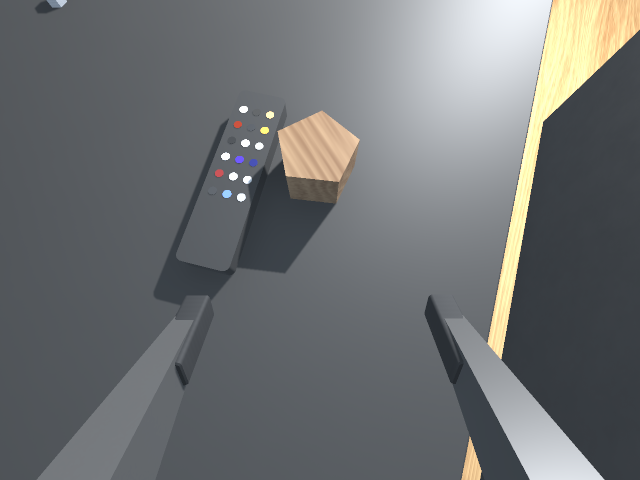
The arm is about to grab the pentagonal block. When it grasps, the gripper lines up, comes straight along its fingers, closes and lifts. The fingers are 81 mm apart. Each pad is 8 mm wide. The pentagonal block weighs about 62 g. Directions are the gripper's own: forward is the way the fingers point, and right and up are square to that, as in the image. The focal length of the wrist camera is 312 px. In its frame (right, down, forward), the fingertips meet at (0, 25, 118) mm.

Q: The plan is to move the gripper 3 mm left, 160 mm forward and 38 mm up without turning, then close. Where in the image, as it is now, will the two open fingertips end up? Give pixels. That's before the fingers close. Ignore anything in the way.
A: (259, 113) and (368, 112)

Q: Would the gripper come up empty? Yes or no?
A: Yes

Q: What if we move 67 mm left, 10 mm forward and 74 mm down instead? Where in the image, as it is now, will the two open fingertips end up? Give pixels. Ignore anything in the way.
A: (119, 393) and (270, 392)

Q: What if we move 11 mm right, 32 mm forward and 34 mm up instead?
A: (245, 187) and (445, 186)

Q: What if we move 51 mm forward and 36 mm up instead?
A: (229, 166) and (407, 166)

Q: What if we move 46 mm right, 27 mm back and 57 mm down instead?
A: (334, 455) and (533, 454)
